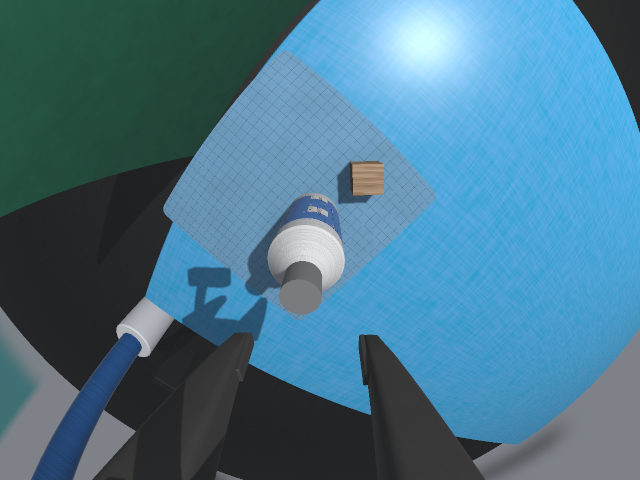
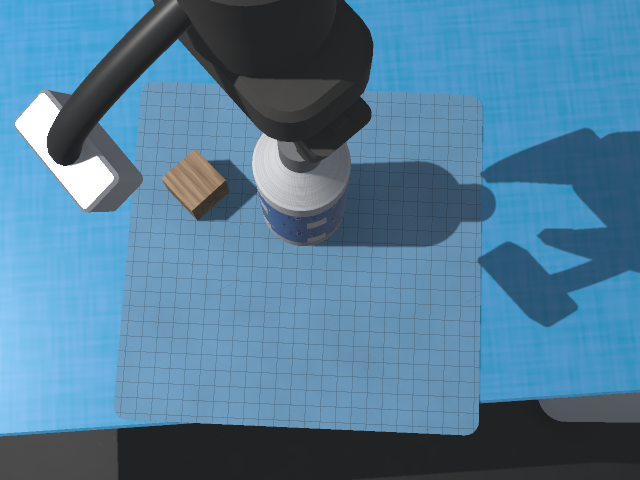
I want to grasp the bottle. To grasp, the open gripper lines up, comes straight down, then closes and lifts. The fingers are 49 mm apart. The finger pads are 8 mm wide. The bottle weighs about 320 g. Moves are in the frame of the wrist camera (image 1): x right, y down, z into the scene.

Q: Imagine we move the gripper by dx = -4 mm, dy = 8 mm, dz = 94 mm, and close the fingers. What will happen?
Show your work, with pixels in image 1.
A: Open fingertips: (276, 306) and (336, 306)
Their height above the table: 143 mm
Way in: clear.
Between the pads: nothing. They close 11 mm to the side of it.
Answer: The fingers miss it, and close on air.
